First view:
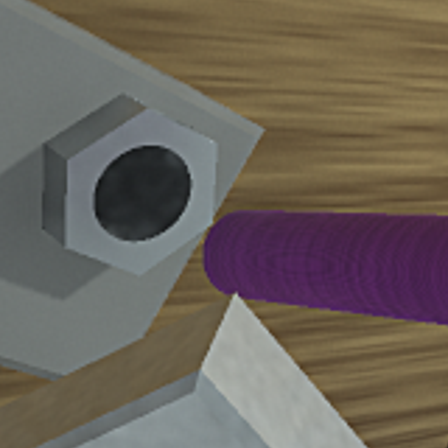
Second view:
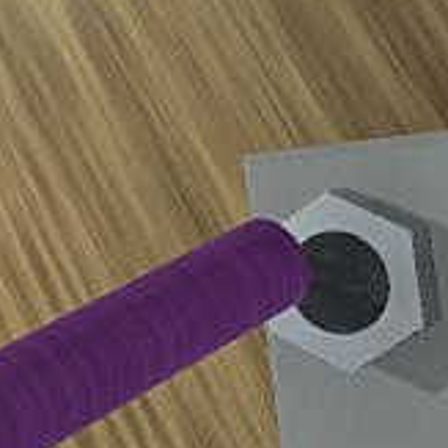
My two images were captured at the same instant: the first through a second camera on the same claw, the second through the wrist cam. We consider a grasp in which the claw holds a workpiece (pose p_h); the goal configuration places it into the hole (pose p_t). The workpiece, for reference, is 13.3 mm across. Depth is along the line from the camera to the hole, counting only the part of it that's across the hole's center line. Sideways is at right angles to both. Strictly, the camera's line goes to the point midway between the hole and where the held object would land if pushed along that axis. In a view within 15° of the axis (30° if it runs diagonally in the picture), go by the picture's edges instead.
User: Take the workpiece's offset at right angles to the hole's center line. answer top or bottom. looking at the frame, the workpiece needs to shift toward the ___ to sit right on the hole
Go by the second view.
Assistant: bottom

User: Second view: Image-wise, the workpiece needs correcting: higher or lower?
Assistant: Lower

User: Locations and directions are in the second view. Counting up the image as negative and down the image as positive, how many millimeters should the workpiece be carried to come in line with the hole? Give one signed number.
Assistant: +5.7 mm

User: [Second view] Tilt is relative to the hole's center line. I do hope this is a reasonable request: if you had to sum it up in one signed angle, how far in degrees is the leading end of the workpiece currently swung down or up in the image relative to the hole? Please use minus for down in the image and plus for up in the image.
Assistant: +7.9°

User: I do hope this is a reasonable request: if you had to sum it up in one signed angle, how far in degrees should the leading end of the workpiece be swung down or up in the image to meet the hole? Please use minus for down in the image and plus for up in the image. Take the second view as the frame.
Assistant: -7.9°

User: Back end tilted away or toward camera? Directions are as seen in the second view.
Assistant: away
